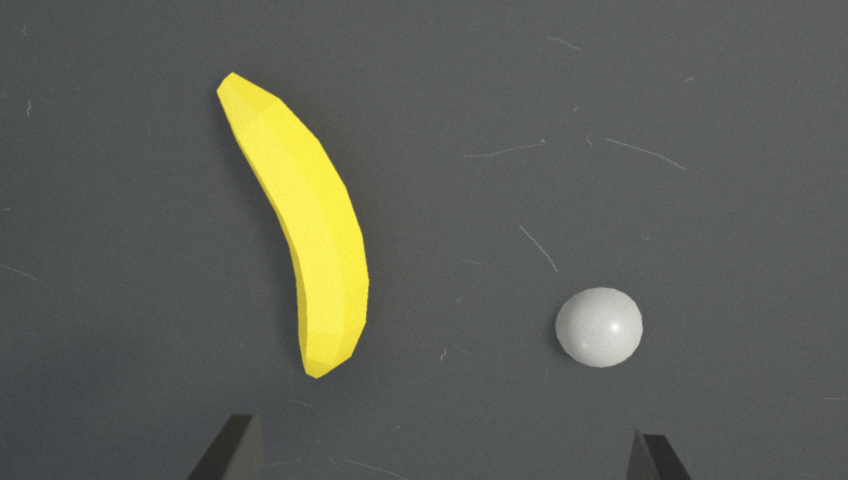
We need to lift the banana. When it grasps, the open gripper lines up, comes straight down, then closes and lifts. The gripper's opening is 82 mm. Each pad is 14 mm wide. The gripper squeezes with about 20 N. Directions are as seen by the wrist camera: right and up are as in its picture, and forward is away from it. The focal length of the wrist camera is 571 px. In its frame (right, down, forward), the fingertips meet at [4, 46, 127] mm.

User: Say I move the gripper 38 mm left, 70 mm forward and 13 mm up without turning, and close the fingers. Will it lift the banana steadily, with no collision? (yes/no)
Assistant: no

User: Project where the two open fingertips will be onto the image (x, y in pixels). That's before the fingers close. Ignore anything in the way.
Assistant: [211, 330] and [446, 339]

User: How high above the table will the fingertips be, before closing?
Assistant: 30 mm

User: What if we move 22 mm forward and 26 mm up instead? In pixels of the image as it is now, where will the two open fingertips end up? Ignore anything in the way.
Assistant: [286, 307] and [599, 319]

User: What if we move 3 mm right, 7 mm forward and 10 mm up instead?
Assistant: [285, 383] and [633, 399]
